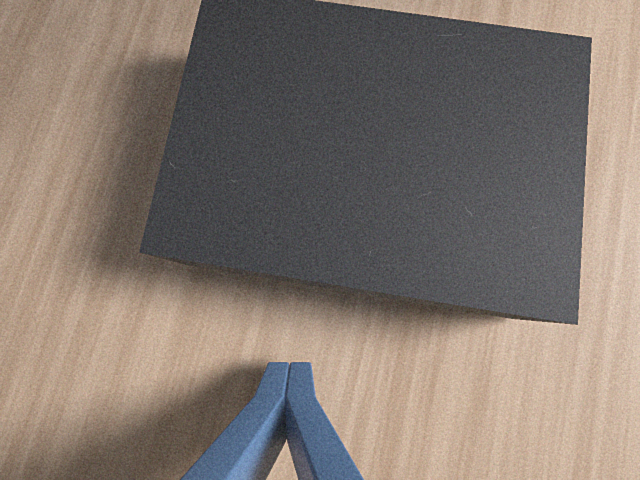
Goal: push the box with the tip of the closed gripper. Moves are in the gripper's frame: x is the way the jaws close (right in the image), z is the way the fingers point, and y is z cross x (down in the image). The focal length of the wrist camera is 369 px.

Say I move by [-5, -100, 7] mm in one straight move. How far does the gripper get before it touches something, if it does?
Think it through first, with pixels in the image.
Path of the gripper's tip: [290, 384] to [263, 84]
Height above the table: 7 mm to 47 mm
After 31 mm, a finger hits the box at [303, 280].
Answer: About 31 mm

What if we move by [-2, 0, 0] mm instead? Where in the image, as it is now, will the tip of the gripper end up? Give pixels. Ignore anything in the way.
[285, 384]
